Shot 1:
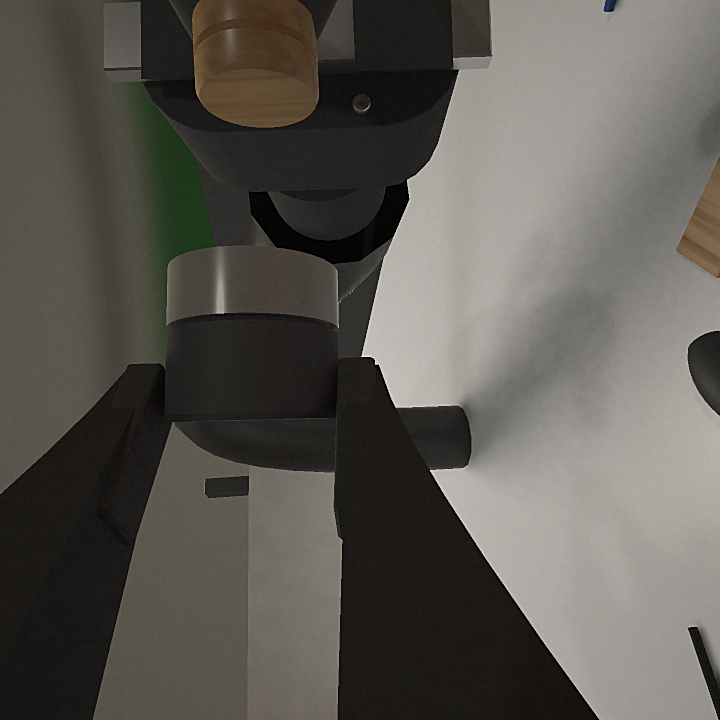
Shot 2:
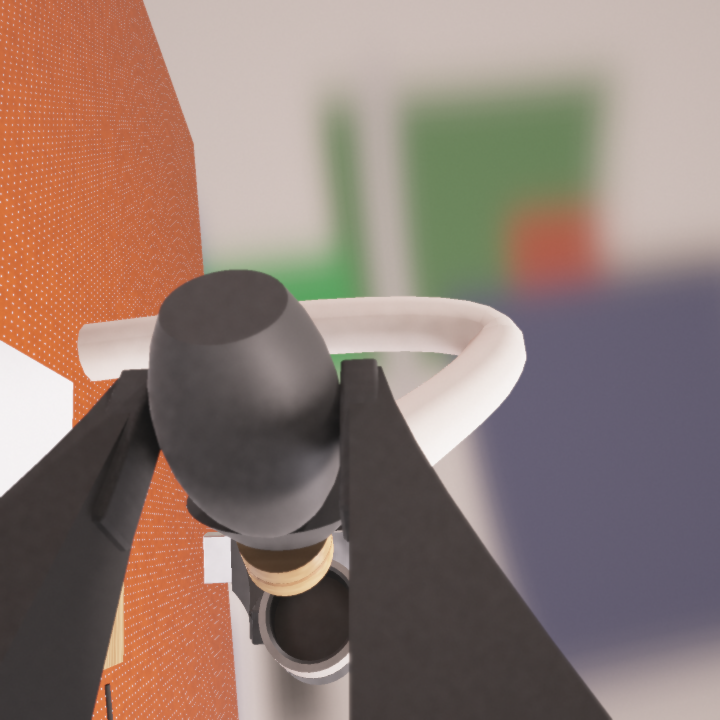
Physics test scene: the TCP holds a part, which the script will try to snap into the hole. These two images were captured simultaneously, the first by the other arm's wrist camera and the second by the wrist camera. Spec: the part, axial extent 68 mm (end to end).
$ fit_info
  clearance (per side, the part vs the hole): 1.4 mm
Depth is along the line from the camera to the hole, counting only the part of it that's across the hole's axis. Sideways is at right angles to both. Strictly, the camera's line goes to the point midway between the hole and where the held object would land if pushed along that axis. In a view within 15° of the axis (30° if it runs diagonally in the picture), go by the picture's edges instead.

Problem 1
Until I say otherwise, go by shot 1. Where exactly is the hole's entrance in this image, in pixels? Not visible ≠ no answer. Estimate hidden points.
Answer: x=255, y=274
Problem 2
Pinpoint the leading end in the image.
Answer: x=259, y=101
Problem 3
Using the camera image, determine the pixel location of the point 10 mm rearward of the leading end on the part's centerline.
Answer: x=256, y=38
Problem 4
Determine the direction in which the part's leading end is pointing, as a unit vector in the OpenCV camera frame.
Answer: [0.04, 1.00, 0.02]
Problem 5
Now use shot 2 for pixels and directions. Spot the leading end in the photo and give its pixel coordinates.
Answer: x=290, y=552
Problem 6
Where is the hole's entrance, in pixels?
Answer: x=311, y=610
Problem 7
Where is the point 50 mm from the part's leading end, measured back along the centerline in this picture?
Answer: x=249, y=399
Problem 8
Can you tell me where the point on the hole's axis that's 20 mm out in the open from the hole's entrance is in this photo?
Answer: x=301, y=588
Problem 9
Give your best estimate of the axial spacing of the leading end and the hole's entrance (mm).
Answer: 26.8 mm
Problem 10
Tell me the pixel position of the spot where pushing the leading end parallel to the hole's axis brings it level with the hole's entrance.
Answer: x=305, y=586
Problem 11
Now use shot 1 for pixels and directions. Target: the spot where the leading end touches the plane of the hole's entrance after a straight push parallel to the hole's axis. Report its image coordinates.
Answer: x=259, y=263
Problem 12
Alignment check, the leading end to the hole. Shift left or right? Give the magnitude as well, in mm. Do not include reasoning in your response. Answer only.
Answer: Left, 0.6 mm
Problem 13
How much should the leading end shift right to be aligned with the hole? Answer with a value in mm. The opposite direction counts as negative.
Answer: -0.6
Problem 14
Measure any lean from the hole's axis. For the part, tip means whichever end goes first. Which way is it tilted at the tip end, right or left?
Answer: right
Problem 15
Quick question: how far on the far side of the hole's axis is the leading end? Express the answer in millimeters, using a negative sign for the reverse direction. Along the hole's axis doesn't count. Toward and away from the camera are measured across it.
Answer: -6.1
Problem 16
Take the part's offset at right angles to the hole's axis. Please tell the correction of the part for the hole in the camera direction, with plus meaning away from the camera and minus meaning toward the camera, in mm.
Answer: +6.1 mm
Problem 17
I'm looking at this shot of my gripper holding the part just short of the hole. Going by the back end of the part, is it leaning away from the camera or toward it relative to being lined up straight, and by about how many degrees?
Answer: Toward the camera, 8°
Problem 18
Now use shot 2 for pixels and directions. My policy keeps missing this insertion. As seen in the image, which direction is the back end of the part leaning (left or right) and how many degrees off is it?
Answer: Right, 4 degrees
